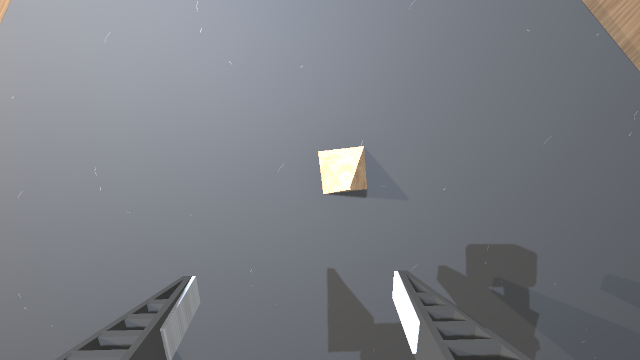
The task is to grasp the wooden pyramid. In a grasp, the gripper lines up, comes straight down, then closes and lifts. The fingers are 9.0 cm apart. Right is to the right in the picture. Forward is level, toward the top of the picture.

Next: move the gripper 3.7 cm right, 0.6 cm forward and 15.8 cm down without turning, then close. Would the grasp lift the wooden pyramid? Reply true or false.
true

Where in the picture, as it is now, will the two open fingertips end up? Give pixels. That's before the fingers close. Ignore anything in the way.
[296, 174] and [391, 172]

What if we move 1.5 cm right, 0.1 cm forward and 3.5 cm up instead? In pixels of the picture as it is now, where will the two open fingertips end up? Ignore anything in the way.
[205, 351] and [458, 343]

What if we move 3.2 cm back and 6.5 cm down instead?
[237, 265] and [366, 262]

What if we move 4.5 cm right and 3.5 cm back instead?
[297, 347] and [475, 342]

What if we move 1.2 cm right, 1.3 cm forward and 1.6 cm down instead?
[231, 245] and [410, 241]

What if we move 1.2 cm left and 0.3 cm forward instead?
[171, 284] and [367, 279]

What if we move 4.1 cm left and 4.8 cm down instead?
[159, 237] and [307, 234]

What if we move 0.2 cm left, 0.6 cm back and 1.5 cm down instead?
[206, 280] and [381, 276]

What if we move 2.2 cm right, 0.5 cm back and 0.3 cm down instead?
[249, 293] and [436, 288]
